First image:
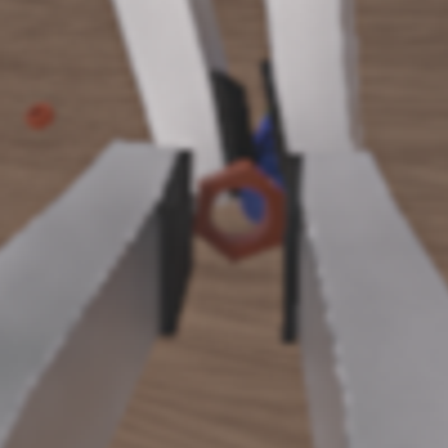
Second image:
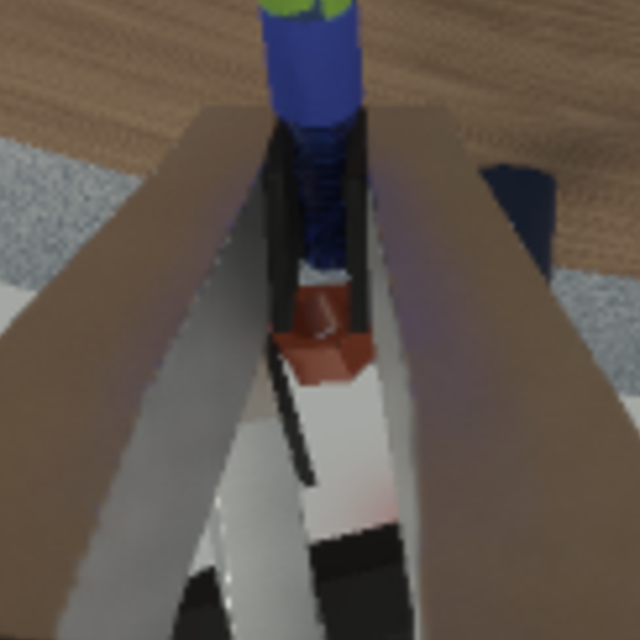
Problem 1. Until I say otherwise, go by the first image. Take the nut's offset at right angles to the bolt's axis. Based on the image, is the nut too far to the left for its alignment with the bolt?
Yes
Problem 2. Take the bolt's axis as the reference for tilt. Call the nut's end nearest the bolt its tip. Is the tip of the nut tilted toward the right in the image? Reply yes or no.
no
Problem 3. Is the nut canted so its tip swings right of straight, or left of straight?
Left
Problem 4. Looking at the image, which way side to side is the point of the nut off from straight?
Left
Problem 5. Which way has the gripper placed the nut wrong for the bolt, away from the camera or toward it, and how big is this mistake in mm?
Toward the camera, 1.6 mm.
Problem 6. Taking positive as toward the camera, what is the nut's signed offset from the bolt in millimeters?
+1.6 mm
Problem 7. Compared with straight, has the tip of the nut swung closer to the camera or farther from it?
farther
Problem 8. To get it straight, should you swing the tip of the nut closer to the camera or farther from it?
closer
